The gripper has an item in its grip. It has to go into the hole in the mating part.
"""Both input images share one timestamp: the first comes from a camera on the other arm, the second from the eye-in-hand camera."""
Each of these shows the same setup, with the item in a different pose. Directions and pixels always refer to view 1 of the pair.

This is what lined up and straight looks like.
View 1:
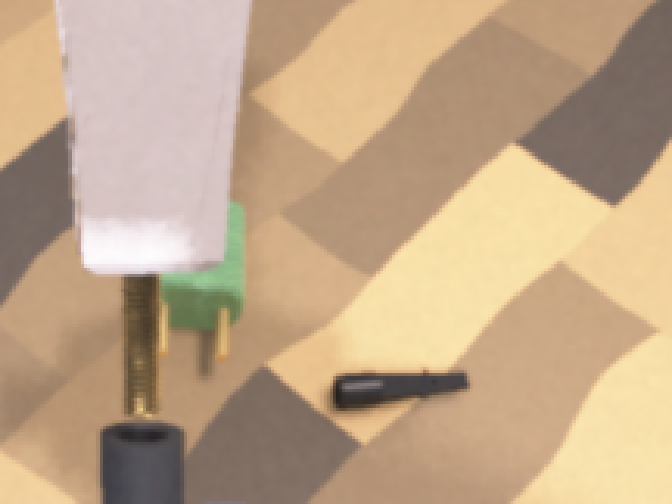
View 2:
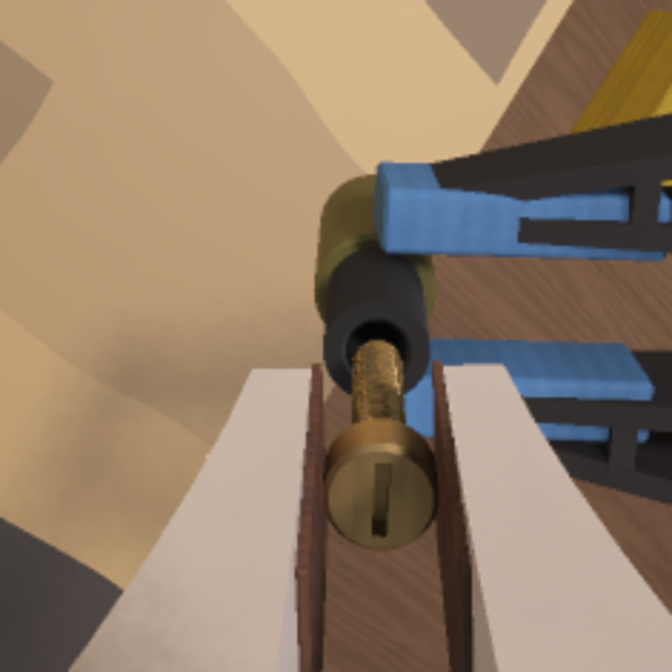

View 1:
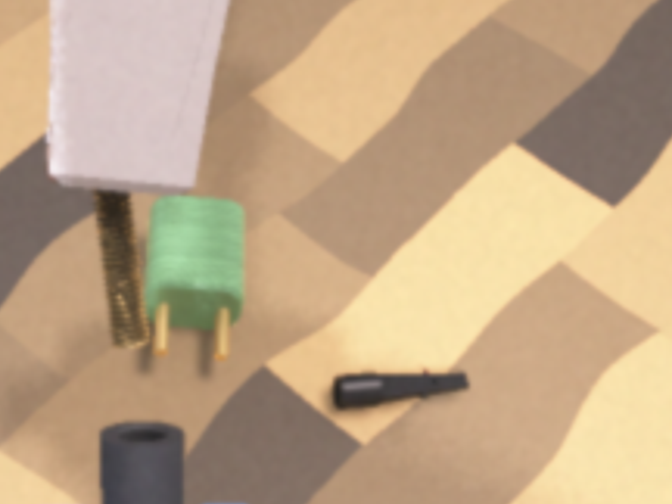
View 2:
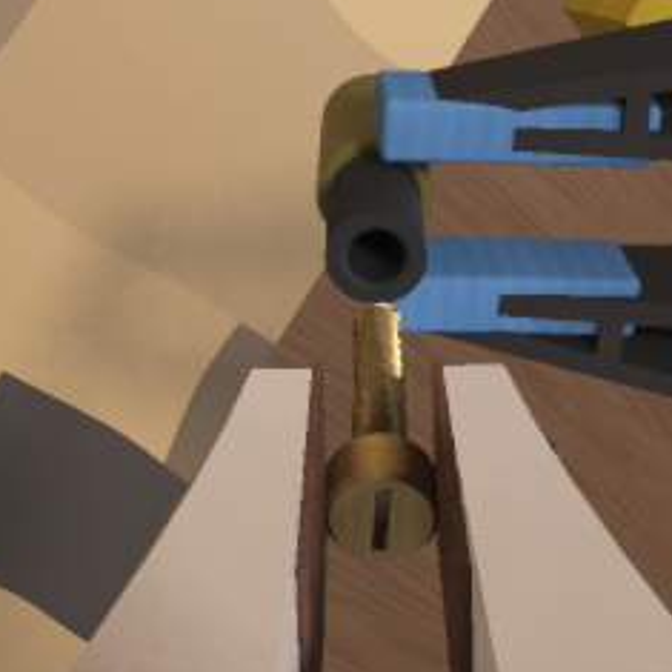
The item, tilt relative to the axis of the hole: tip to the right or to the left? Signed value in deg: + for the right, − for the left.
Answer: 7
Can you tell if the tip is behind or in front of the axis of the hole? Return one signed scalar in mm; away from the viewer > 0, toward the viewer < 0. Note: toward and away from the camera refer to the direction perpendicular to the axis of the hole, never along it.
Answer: -0.1
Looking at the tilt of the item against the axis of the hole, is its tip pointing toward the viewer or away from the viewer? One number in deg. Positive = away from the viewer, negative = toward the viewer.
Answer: 0
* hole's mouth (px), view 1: (141, 433)

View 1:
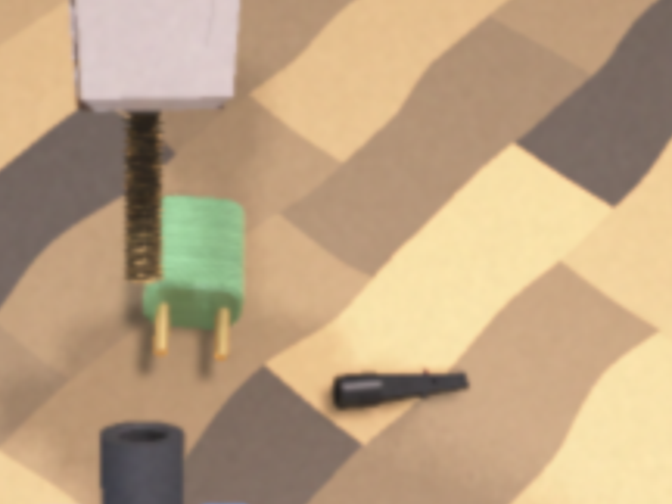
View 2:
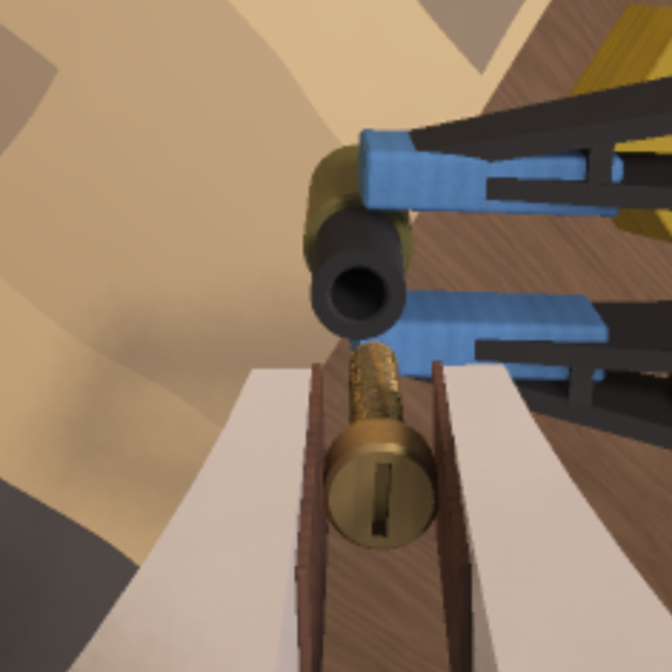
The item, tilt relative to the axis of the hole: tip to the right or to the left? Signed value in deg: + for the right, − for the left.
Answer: 0
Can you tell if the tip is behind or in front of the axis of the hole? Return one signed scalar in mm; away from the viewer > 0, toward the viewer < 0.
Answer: -1.5
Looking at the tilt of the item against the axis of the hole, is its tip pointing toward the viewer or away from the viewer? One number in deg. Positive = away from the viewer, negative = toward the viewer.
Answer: 1
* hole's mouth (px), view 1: (141, 433)
